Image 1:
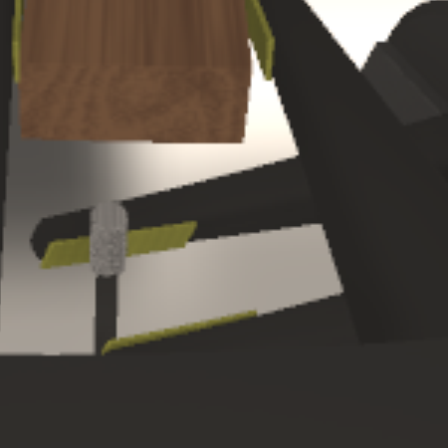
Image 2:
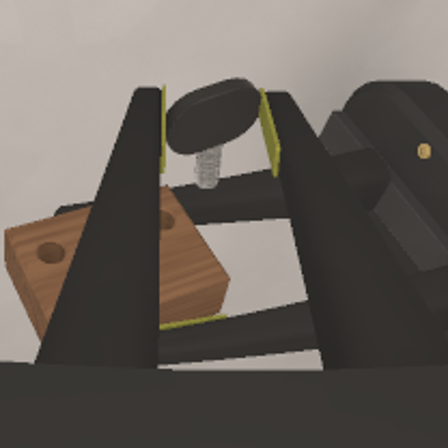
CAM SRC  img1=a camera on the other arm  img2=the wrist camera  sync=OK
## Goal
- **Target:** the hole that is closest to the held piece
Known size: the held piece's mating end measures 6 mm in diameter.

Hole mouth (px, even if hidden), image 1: (95,113)
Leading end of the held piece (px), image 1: (109,215)
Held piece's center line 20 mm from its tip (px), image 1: (107,286)
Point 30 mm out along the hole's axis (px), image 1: (93,243)
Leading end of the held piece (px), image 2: (206,180)
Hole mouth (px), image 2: (161,218)
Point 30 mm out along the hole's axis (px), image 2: (177,132)
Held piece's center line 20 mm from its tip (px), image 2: (212,122)
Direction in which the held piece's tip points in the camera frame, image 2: [-0.05, 0.76, 0.65]
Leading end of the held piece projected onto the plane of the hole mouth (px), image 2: (198,216)
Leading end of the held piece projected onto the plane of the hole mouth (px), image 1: (110,154)
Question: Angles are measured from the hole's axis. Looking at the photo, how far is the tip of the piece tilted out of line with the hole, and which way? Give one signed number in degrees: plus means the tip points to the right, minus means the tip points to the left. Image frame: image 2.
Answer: 5°
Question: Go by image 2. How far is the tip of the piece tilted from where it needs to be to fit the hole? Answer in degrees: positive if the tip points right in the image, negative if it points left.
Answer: +5°
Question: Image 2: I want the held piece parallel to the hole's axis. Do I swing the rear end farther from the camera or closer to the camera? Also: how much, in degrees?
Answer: 4° farther
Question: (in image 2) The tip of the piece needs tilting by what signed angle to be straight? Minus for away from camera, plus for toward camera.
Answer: +4°
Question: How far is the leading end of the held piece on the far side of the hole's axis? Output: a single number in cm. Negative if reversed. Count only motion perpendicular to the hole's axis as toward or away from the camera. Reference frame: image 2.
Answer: +0.34
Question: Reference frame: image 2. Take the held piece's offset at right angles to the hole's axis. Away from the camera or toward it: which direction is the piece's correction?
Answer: Toward the camera.
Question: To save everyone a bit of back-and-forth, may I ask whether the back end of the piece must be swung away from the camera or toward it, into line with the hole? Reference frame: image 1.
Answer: Toward
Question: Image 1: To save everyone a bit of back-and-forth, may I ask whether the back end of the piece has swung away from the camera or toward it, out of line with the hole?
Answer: Away
